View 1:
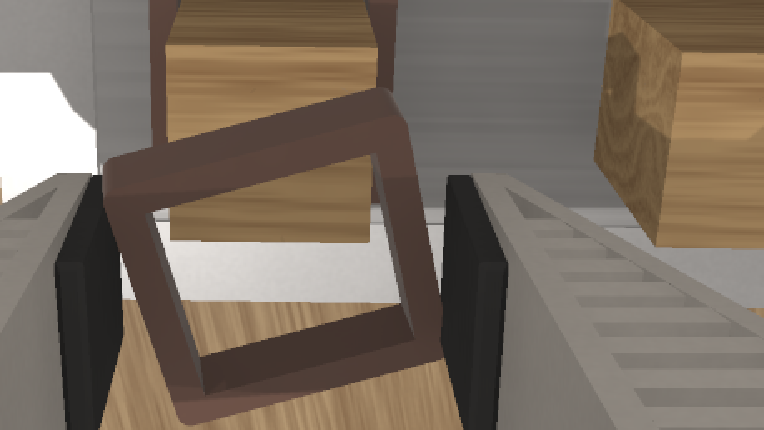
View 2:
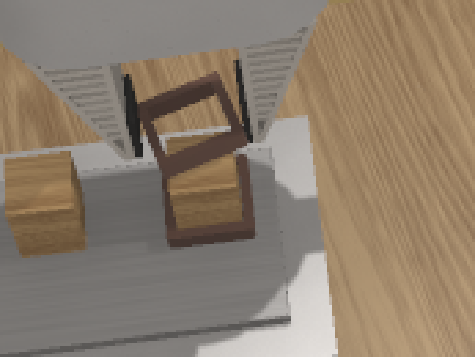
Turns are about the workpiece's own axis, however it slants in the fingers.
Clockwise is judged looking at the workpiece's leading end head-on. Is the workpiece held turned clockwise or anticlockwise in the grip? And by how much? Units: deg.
clockwise, 12.8 degrees
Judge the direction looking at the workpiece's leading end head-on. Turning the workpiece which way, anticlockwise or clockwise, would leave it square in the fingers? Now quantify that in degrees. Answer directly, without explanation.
anticlockwise, 12.8 degrees
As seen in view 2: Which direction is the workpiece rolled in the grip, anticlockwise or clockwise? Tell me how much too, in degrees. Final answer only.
anticlockwise, 12.8 degrees
